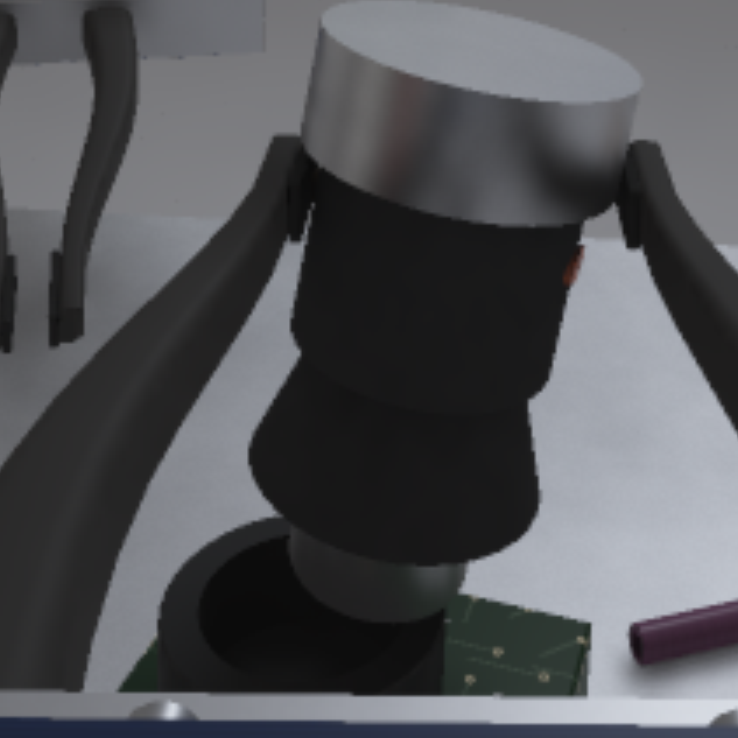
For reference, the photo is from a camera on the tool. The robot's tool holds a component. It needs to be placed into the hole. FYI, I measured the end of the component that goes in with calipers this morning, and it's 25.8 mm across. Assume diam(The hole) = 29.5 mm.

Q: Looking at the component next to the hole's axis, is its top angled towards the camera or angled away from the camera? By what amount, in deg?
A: Away, 1°

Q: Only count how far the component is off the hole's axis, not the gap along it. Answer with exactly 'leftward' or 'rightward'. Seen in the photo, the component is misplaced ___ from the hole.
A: rightward

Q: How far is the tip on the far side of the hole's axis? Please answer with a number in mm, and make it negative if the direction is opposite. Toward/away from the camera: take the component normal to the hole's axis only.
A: 3.0

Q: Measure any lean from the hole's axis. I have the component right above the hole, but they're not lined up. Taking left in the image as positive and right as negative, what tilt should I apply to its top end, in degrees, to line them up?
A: 9°

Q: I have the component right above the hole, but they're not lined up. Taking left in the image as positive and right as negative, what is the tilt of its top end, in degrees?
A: -9°

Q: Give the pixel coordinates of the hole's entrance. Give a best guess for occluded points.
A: (304, 601)

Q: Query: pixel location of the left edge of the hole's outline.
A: (198, 603)

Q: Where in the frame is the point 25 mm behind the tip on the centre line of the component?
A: (409, 401)

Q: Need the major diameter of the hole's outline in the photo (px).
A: 211 px

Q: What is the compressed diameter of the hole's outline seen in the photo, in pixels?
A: 147 px

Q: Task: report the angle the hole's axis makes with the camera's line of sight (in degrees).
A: 52°

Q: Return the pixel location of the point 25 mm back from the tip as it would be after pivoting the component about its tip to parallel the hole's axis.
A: (382, 401)

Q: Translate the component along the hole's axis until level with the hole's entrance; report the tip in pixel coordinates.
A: (375, 585)
